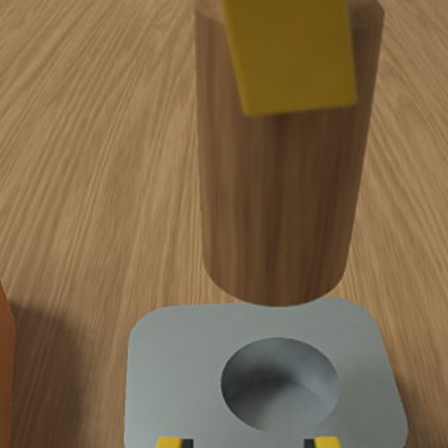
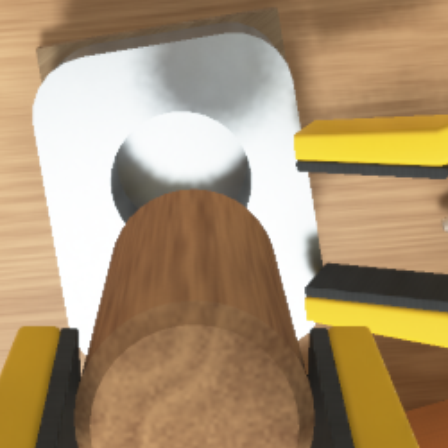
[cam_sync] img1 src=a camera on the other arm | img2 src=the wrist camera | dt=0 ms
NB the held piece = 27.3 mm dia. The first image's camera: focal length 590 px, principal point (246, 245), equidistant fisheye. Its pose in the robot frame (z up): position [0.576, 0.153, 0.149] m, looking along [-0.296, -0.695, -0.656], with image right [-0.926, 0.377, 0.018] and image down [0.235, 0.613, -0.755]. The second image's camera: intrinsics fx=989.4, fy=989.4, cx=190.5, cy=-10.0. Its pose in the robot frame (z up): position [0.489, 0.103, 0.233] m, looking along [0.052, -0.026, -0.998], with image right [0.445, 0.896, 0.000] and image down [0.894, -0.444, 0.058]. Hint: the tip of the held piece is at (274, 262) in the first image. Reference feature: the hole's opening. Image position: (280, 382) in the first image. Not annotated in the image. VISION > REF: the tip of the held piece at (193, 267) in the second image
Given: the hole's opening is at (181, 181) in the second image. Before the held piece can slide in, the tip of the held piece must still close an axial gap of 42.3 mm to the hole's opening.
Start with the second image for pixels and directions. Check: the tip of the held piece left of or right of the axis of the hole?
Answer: right
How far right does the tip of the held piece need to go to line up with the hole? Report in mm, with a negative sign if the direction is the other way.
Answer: -2.4
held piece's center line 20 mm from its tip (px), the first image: (279, 175)
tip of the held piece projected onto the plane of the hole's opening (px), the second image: (192, 199)
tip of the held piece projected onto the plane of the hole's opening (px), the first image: (265, 389)
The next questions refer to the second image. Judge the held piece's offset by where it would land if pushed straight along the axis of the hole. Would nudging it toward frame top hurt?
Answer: No
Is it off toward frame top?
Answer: No
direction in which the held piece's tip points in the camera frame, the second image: [0.00, -0.06, 1.00]
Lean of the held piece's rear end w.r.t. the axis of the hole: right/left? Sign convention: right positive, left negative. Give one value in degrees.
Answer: 0
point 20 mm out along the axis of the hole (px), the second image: (180, 208)
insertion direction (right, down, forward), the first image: [-0.02, 0.75, 0.66]
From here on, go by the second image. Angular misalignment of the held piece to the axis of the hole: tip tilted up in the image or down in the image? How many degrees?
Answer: 0 degrees
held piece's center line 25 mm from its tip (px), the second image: (193, 328)
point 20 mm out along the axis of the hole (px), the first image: (285, 330)
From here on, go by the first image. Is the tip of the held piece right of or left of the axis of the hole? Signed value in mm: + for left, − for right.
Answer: 3.5
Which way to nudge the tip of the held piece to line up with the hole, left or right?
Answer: right
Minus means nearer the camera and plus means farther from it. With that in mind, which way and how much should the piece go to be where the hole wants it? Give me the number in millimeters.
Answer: +2.5 mm
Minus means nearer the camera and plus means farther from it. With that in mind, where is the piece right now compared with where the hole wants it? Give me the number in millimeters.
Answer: -2.5 mm
